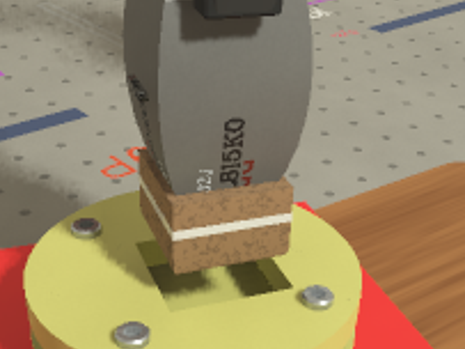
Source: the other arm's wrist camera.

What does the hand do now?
It's lined up and straight, so guide it straight in.
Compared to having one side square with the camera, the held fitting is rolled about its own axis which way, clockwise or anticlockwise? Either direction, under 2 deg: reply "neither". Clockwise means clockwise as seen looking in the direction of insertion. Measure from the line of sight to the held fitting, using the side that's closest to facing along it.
anticlockwise
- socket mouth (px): (212, 264)
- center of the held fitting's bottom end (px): (212, 235)
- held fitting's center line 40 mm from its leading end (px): (215, 47)
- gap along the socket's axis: 7.4 mm
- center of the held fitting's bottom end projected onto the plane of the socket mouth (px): (212, 264)
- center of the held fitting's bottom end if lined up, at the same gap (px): (212, 235)
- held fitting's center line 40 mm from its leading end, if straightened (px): (215, 47)
